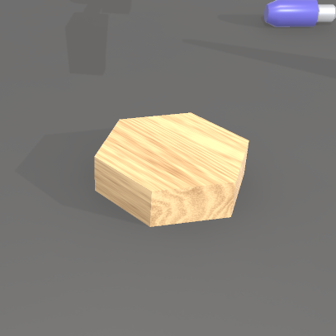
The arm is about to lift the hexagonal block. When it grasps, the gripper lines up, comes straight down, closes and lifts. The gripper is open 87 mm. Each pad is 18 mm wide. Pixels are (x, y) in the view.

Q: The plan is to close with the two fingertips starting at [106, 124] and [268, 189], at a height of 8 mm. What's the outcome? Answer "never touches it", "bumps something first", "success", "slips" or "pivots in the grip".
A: success
